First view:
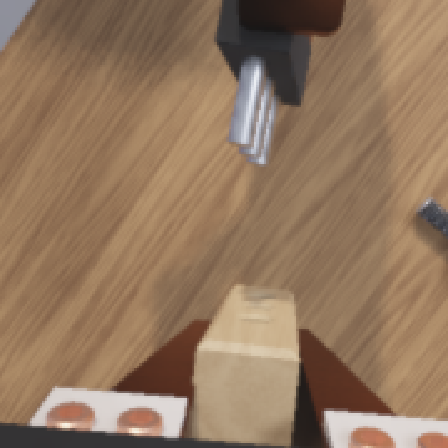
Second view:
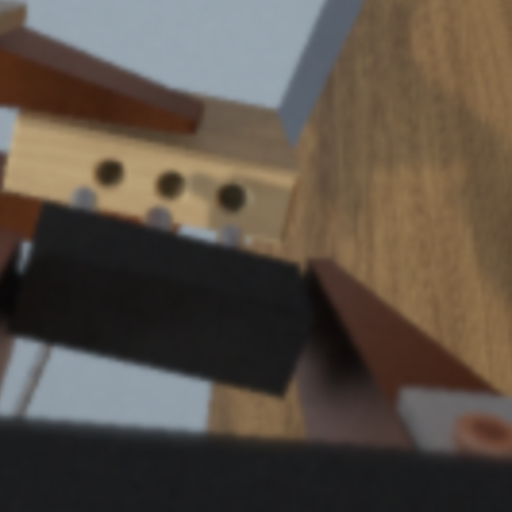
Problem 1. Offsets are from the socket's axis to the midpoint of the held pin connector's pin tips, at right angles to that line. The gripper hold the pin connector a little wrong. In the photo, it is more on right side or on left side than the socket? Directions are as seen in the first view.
Left side

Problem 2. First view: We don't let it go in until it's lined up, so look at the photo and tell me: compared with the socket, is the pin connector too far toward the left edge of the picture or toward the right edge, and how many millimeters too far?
Toward the left edge, 5 mm

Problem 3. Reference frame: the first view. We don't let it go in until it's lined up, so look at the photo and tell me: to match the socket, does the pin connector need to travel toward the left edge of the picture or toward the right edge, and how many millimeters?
Toward the right edge, 5 mm

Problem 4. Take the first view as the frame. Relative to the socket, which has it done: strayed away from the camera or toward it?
toward

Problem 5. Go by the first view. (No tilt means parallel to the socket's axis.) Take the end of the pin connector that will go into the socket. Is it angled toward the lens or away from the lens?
Toward the lens

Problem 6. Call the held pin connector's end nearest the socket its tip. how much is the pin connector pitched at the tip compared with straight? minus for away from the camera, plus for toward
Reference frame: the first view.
+3°

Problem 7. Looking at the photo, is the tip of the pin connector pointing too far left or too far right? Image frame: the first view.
It's pointing too far left.

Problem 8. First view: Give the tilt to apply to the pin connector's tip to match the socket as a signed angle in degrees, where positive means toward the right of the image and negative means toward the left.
+5°
